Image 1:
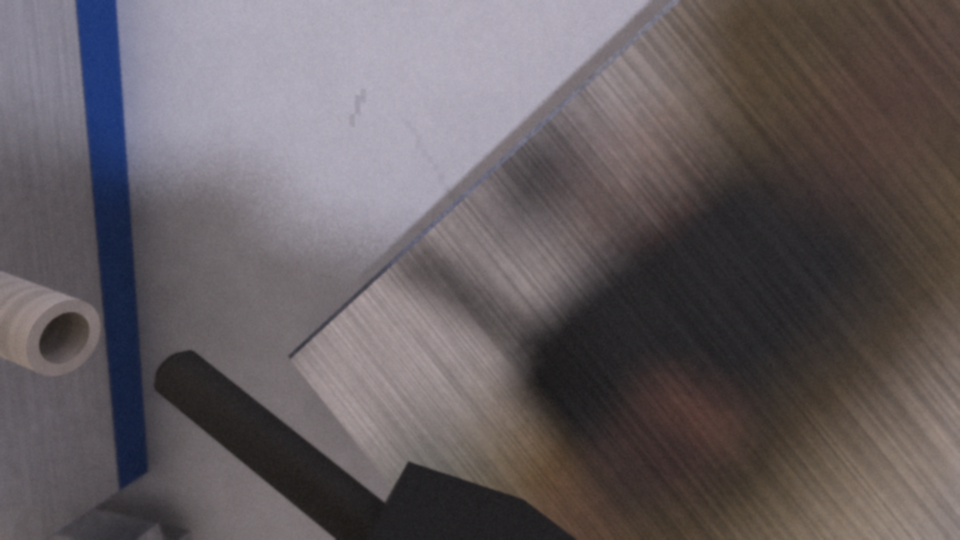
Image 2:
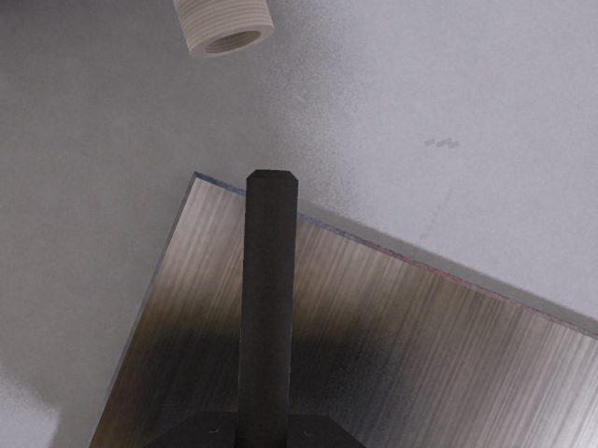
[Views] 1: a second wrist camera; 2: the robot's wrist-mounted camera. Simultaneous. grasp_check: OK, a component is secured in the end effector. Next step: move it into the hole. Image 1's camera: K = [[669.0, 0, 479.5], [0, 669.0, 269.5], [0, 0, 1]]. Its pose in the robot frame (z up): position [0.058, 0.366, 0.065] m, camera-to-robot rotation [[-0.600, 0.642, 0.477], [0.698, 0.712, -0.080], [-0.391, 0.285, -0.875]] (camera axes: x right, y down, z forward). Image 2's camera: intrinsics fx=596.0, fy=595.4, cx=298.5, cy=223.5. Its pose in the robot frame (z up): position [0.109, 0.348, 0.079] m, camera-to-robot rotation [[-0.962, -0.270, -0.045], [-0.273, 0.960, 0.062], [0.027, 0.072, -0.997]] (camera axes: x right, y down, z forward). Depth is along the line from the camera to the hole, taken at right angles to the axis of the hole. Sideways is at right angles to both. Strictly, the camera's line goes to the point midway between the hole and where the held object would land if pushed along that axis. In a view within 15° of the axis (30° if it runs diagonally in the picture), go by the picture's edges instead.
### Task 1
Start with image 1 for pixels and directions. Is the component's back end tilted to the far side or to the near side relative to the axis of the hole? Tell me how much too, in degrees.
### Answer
far side, 13°

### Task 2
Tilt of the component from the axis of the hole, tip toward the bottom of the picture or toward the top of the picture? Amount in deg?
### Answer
up, 16°

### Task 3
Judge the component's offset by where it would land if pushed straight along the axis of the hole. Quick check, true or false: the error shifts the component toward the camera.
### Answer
False

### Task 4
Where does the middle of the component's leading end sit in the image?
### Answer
(169, 366)

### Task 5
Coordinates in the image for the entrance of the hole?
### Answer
(65, 337)

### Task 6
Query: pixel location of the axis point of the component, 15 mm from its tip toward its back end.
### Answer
(292, 465)

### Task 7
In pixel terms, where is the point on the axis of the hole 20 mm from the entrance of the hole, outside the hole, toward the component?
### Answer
(230, 402)

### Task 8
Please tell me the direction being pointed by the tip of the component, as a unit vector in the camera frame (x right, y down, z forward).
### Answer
[-0.81, -0.55, 0.20]

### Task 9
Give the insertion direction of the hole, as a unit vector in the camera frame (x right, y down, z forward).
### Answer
[-0.91, -0.24, 0.33]

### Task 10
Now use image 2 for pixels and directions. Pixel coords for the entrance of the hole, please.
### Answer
(232, 42)

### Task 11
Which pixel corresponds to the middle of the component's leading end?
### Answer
(272, 170)

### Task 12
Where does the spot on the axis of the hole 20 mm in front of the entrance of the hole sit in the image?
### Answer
(301, 261)

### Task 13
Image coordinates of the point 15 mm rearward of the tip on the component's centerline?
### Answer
(265, 334)

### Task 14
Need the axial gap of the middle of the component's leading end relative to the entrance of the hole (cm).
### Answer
1.1 cm

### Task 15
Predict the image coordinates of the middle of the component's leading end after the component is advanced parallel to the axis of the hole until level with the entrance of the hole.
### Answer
(233, 46)

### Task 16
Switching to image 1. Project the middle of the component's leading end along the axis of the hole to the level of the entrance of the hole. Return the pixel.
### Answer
(80, 331)
